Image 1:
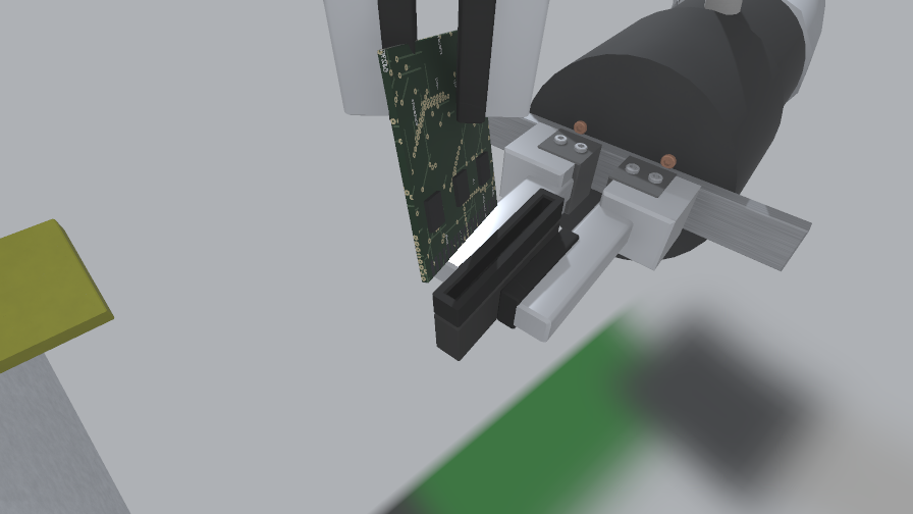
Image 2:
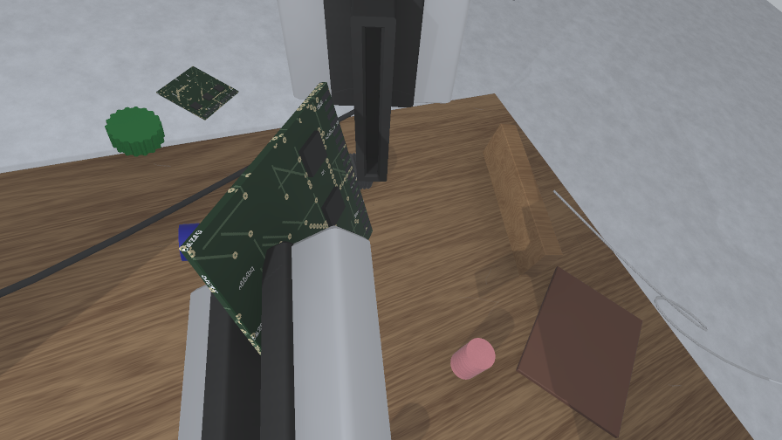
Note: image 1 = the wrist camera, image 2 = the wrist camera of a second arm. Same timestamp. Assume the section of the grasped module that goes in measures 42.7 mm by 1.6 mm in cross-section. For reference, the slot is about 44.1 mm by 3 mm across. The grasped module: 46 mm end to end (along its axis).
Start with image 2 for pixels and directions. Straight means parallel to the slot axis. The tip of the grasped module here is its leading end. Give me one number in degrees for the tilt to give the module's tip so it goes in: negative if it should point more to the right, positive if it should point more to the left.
+19°

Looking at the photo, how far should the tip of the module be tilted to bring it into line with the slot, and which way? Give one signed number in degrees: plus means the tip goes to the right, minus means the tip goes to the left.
-19°

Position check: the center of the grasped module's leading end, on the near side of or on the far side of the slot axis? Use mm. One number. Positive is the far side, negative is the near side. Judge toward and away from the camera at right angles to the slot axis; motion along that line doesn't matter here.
10.2

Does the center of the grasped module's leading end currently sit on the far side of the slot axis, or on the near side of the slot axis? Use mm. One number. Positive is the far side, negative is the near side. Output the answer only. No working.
10.2

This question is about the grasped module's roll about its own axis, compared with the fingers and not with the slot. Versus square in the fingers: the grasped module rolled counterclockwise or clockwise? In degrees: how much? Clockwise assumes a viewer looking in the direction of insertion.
26° clockwise

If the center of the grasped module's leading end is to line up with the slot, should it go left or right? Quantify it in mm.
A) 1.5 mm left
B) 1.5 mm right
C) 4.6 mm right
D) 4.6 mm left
C

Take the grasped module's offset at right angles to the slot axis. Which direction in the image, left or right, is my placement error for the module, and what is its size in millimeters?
Left, 4.6 mm

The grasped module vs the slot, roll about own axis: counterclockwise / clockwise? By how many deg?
16° counterclockwise

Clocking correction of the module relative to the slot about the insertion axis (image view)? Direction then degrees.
CW 16 deg

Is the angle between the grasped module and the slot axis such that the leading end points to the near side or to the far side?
Far side

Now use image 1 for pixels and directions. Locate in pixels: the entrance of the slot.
(504, 242)

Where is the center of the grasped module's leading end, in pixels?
(465, 239)

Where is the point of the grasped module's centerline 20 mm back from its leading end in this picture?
(453, 159)

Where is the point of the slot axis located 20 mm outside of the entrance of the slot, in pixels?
(508, 182)

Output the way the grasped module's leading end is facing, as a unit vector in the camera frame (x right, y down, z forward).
[0.13, 0.89, 0.45]

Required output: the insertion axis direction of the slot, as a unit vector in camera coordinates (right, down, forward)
[0.01, 0.68, 0.74]

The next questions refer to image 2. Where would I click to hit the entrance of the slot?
(372, 117)

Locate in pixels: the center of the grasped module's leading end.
(350, 166)

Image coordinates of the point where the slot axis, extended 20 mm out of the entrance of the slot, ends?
(371, 191)

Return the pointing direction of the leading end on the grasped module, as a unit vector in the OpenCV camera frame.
[0.29, -0.69, 0.67]

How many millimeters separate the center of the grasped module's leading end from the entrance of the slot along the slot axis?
6.2 mm

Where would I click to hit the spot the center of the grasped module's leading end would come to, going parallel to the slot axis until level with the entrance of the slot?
(351, 146)

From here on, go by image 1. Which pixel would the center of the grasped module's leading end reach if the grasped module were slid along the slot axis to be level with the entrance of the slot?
(465, 256)
